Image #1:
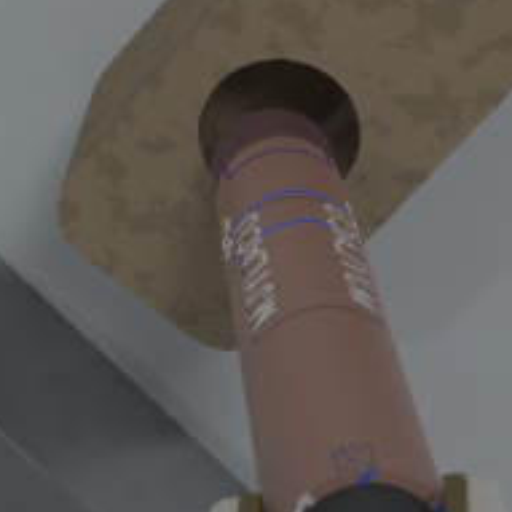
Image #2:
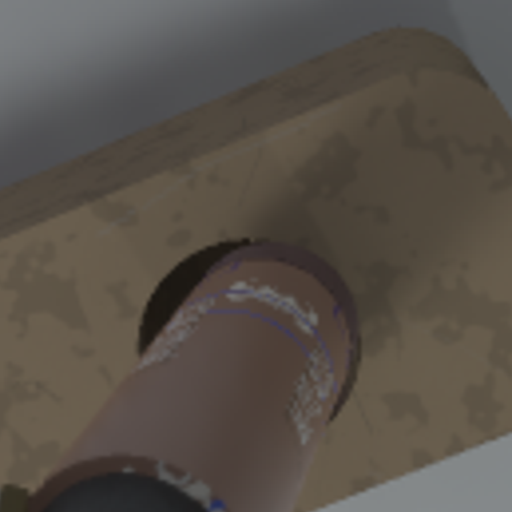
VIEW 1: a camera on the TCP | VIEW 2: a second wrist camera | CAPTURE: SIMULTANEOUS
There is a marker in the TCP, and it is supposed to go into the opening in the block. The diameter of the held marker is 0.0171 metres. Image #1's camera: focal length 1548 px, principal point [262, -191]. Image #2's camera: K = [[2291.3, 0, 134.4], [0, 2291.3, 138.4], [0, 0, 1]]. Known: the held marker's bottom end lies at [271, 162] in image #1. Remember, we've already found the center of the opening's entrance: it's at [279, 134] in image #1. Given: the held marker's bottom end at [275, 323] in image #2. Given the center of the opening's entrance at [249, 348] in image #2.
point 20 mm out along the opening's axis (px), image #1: [275, 206]
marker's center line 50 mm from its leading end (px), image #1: [320, 365]
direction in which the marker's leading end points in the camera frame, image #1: [-0.10, -0.22, 0.97]
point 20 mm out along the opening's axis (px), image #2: [249, 403]
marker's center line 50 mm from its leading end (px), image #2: [197, 457]
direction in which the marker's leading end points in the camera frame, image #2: [0.18, -0.14, 0.97]
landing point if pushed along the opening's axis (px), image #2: [275, 320]
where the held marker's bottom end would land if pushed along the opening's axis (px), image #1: [272, 158]
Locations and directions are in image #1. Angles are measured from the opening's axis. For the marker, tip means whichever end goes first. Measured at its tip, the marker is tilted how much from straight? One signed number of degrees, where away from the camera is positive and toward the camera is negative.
+2°
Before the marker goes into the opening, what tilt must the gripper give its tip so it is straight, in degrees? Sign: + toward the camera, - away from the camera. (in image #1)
+2°
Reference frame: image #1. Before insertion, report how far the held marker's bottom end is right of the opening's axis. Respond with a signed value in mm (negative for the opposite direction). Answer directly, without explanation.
-0.8
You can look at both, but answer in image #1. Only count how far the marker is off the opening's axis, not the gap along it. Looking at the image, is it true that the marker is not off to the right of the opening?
Yes
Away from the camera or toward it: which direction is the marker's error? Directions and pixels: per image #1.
Away from the camera.
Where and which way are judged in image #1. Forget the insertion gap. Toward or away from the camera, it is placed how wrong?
Too far away from the camera
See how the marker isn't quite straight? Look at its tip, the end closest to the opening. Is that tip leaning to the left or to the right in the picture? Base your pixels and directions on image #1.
Left
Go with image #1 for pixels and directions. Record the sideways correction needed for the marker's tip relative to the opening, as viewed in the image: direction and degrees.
Right, 8°
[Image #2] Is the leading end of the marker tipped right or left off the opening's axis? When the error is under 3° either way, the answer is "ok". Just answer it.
right
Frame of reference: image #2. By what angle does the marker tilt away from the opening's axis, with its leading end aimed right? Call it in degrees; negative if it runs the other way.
8
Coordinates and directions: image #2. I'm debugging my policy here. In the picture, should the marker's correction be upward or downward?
Downward
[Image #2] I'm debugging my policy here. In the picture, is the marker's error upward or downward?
Upward
